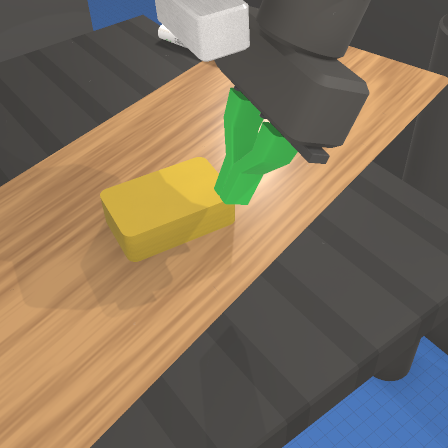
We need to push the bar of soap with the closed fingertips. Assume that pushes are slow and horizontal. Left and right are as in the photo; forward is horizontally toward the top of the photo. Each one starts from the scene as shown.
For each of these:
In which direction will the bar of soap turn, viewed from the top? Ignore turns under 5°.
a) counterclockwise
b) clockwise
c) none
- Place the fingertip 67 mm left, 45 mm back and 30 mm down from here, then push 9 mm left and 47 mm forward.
b
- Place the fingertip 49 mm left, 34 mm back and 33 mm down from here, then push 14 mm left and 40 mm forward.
b
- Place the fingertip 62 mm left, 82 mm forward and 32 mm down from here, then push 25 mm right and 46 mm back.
b
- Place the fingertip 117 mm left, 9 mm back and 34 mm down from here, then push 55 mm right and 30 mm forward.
c
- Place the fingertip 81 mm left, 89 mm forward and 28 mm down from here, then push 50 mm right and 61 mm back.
b
